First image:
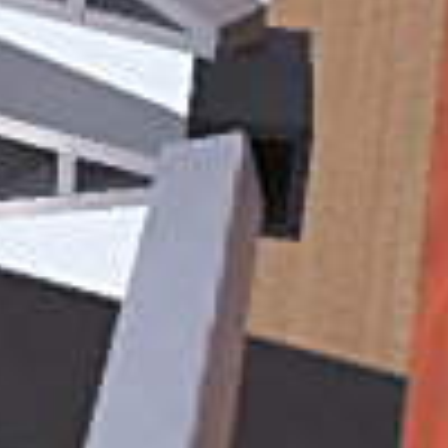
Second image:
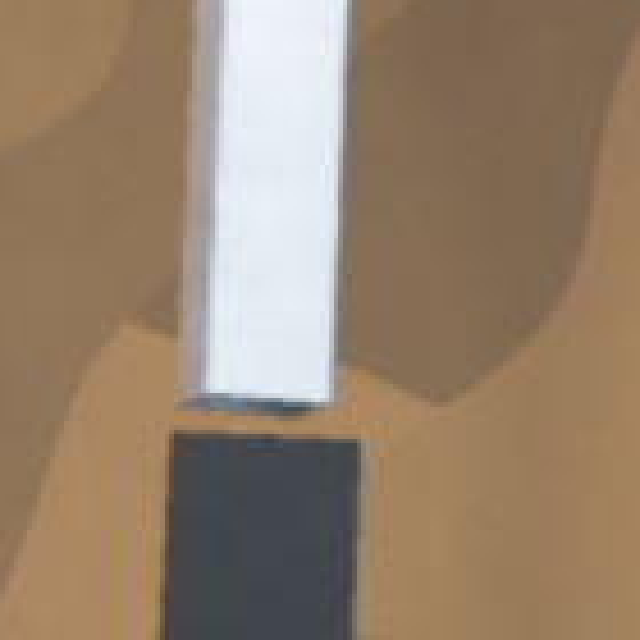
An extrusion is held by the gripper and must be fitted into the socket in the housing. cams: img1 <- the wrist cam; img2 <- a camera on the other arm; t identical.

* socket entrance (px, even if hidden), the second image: [266, 450]
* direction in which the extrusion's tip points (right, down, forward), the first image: [0.09, -0.51, 0.85]
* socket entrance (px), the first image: [244, 180]
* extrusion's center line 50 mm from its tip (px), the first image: [170, 397]
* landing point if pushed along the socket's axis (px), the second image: [250, 441]
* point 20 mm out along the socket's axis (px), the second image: [277, 205]

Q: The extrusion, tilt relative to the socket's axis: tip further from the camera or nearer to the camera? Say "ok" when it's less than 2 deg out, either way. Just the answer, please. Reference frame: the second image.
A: further

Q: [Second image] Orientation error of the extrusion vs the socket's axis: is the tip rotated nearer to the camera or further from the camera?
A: further
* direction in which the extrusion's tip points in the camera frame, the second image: [-0.04, 1.00, -0.06]

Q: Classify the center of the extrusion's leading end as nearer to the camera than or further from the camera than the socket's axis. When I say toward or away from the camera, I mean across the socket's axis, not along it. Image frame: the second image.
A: nearer
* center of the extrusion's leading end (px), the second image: [252, 405]
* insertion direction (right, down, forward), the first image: [0.04, -0.52, 0.85]
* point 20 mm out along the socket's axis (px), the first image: [241, 257]
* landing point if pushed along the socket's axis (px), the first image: [213, 168]
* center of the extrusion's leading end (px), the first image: [213, 178]
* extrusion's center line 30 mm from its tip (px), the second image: [269, 28]
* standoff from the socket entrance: 3 mm

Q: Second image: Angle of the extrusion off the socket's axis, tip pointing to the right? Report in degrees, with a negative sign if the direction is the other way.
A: 0

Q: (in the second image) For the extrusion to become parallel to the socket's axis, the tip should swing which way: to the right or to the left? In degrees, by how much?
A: 0 deg

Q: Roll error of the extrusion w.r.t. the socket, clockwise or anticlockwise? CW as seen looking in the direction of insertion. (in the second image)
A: anticlockwise
